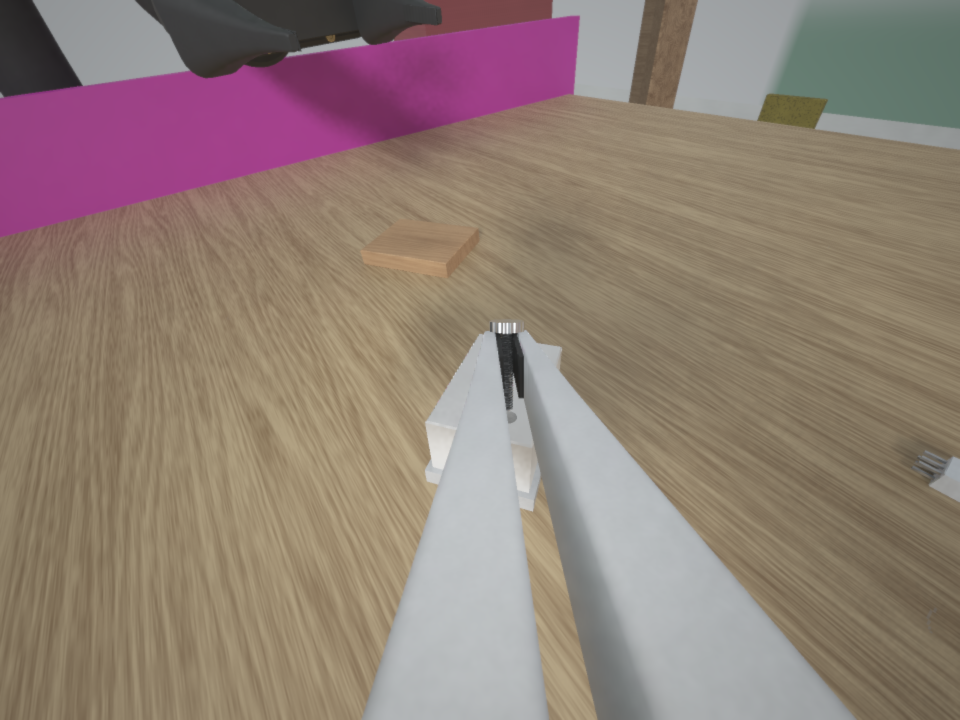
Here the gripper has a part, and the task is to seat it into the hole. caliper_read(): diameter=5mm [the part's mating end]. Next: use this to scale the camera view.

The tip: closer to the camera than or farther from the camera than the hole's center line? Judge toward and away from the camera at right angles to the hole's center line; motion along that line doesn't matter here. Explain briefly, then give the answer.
Tip at [506, 408], hole at [508, 417]
Gap along the axis ≈ 6.3 mm
Pushed straight in, it lands at [506, 421]
Its miss has a component of 4.2 px closer to the camera
Scale that way ≈ 2.0 px/mm
Offset = 4.2 / 2.0 = 2.1 mm
=> Closer
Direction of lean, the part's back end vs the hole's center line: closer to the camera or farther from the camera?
Farther
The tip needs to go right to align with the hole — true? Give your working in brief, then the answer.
Tip at [506, 408], hole at [508, 417]
Gap along the axis ≈ 6.3 mm
Pushed straight in, it lands at [506, 421]
Its miss has a component of 2.4 px left
Scale that way ≈ 2.75 px/mm
Offset = 2.4 / 2.75 = 0.9 mm
=> Yes
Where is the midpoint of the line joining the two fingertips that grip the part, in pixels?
[505, 347]
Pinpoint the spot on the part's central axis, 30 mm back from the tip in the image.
[506, 324]
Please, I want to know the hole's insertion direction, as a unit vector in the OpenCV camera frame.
[0.04, 0.79, 0.61]
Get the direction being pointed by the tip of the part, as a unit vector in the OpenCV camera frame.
[0.01, 0.98, 0.21]
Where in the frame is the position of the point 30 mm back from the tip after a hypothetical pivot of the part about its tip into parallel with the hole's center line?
[506, 338]
